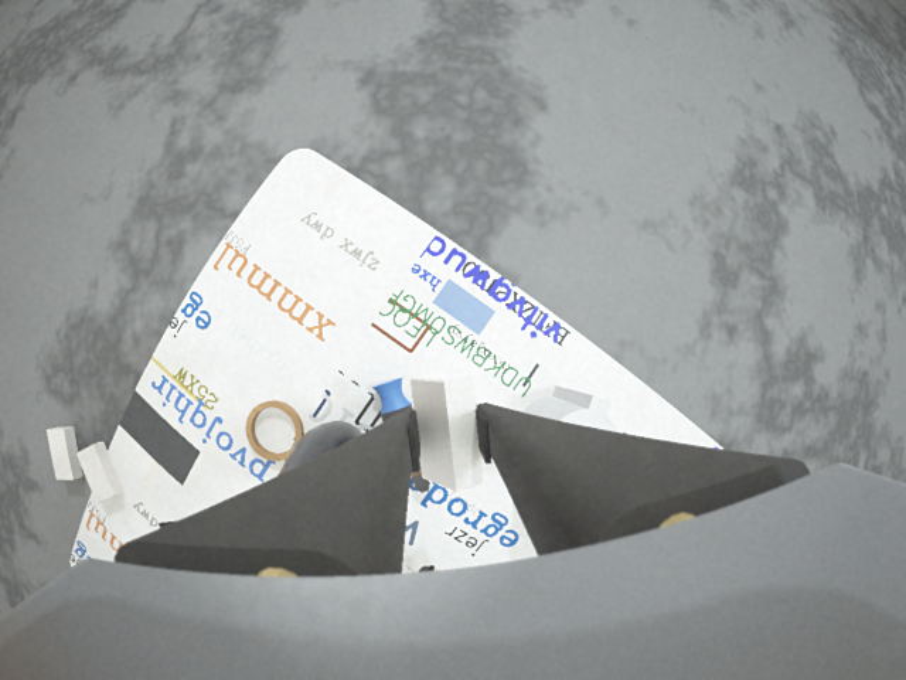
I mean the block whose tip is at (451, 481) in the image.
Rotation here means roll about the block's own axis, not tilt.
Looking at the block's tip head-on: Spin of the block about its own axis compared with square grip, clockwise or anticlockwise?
clockwise
